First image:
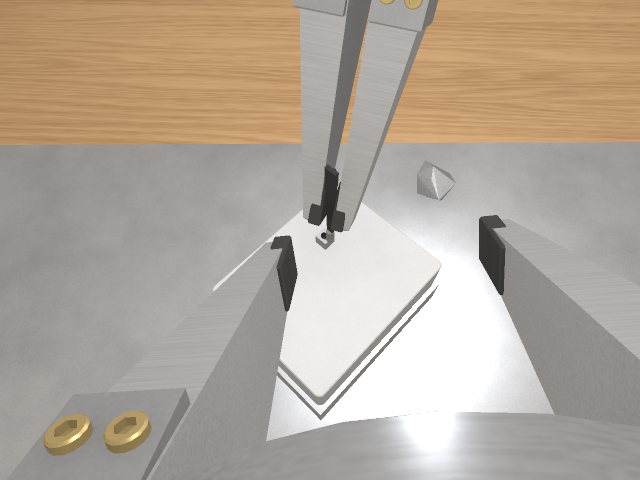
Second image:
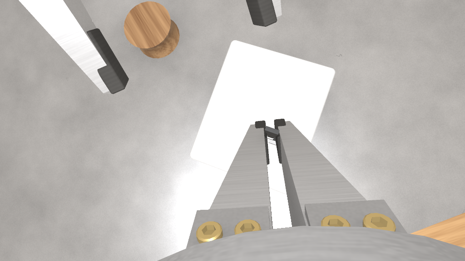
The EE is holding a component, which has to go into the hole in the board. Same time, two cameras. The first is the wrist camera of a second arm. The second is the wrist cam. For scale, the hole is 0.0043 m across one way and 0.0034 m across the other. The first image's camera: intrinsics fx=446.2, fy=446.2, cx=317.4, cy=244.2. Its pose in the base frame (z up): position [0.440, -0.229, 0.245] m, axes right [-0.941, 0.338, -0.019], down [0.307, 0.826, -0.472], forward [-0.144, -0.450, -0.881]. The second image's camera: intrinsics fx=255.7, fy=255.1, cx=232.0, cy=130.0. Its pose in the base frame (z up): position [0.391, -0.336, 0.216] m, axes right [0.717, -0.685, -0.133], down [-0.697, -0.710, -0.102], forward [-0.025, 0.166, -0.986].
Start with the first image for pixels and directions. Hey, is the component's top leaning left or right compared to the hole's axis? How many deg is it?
0°
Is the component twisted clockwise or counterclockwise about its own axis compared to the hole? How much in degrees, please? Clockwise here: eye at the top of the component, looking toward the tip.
Unclear from this view: somewhere between 21° clockwise and 13° counterclockwise. I'd look again from closer, or from another side.
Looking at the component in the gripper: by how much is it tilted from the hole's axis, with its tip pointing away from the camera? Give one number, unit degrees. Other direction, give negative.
-1
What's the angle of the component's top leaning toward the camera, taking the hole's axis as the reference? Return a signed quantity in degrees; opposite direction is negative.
-1
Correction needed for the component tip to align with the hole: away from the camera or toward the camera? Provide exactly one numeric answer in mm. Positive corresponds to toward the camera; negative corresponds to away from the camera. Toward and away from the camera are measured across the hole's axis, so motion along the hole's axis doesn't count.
-2
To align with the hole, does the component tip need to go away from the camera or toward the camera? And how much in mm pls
away, 2 mm
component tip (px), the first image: (330, 239)
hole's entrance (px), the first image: (325, 235)
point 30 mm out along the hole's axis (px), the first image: (324, 202)
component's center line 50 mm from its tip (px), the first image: (331, 177)
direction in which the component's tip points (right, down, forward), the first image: [0.01, 0.49, 0.87]
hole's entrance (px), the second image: (275, 139)
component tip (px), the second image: (270, 137)
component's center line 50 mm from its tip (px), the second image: (272, 131)
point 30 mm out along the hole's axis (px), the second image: (277, 135)
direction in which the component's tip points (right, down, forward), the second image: [0.13, 0.09, 0.99]
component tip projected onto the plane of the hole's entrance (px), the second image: (270, 137)
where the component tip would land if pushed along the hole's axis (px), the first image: (330, 239)
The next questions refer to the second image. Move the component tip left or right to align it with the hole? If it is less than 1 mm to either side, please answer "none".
right
